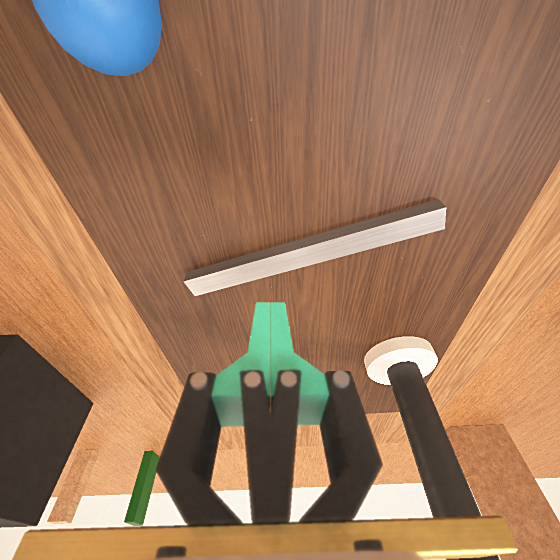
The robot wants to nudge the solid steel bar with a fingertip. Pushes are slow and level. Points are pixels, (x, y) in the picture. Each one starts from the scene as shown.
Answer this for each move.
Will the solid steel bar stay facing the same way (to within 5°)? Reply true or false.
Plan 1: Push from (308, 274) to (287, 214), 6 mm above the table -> false
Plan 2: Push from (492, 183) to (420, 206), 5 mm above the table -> true
